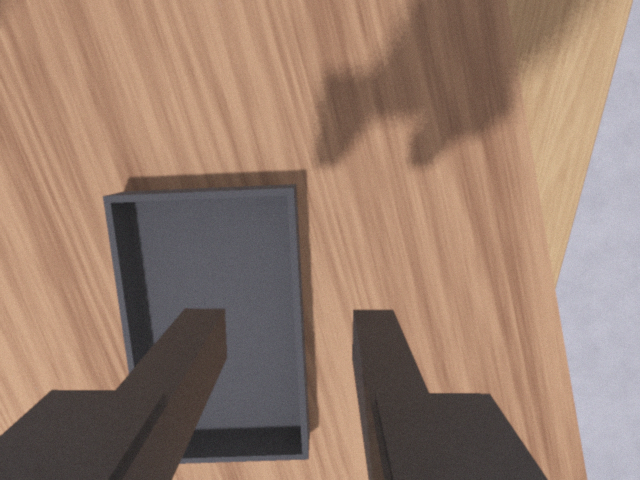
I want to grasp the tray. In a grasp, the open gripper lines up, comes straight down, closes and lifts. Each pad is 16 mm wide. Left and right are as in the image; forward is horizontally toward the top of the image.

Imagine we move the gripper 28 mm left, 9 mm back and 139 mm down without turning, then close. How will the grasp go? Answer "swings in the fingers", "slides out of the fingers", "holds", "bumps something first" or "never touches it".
bumps something first

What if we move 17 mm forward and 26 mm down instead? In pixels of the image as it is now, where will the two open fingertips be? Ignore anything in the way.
[240, 259] and [348, 260]

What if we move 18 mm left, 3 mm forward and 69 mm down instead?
[220, 264] and [304, 264]

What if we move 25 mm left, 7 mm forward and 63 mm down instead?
[201, 260] and [287, 260]

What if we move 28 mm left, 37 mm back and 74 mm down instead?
[206, 339] and [285, 340]
